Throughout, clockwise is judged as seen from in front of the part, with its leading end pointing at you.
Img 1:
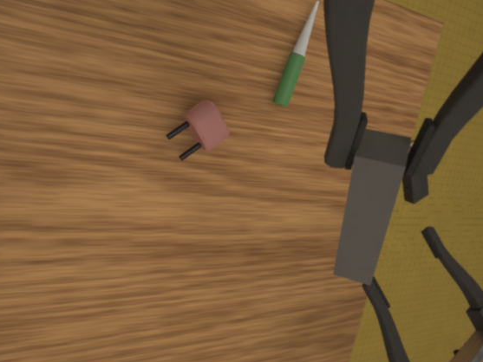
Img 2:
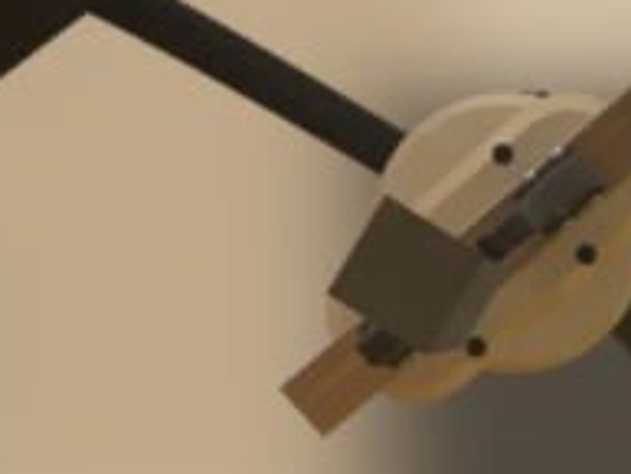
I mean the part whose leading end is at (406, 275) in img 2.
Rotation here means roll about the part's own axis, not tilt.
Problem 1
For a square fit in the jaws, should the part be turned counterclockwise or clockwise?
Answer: clockwise
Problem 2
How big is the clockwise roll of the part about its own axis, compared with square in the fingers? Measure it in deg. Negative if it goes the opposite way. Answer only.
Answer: -18
